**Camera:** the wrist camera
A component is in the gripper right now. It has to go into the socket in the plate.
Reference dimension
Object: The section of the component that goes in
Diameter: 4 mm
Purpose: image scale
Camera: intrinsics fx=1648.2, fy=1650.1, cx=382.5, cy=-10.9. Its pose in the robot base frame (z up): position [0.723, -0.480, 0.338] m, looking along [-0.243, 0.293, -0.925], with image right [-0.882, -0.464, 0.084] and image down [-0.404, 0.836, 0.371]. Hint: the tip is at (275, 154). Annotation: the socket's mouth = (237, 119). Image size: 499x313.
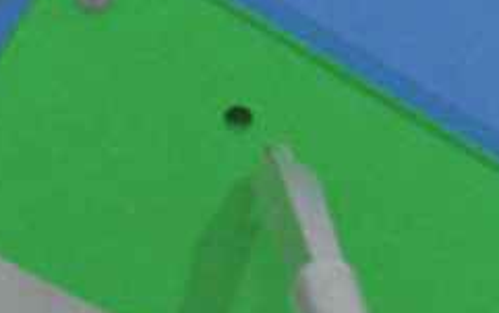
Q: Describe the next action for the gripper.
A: Tilt the component's back end 8° left, pivoting on its tip. Move the component 0.0050 m left and 0.0009 m to the near side. Then push it straight in.
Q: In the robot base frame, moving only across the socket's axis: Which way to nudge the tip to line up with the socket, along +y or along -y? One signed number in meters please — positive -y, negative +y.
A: -0.0015
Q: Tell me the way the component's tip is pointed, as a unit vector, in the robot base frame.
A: [0.13, 0.06, -0.99]
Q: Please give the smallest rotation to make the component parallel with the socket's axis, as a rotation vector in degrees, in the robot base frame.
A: [-4, 7, 0]
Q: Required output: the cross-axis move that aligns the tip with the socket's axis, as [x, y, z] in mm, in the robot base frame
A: [4.9, 1.5, 0.0]
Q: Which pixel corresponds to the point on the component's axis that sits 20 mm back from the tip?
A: (301, 227)
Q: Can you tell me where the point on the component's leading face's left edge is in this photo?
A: (260, 156)
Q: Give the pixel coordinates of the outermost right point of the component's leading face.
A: (289, 153)
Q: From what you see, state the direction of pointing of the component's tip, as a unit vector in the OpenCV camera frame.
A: [-0.23, -0.37, 0.90]
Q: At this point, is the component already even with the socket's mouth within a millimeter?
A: No
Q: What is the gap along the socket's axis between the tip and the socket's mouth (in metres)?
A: 0.0095 m
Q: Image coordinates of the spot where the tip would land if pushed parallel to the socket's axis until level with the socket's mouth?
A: (273, 123)
